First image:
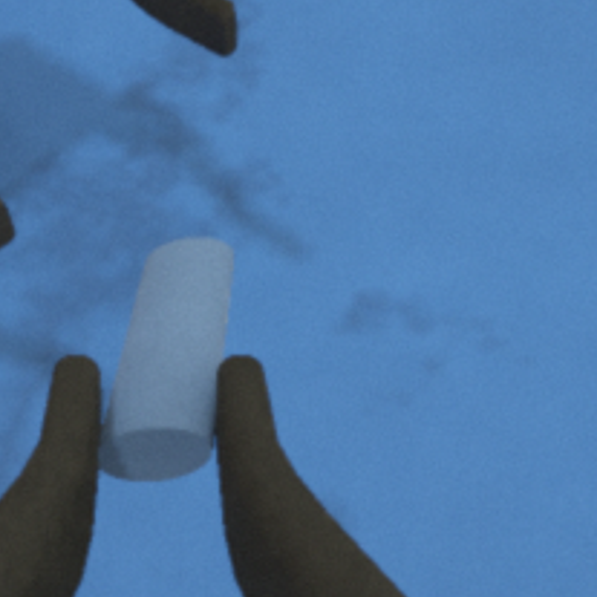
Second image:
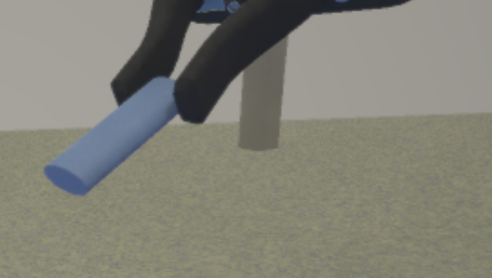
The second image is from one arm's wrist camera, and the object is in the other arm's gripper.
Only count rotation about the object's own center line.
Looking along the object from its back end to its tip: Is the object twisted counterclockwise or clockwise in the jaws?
counterclockwise
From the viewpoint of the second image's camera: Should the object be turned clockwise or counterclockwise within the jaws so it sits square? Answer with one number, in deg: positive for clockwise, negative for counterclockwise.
-14
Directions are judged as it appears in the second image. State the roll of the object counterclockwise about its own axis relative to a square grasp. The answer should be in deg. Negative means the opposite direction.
-14
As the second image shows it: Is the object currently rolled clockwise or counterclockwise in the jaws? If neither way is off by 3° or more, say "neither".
clockwise
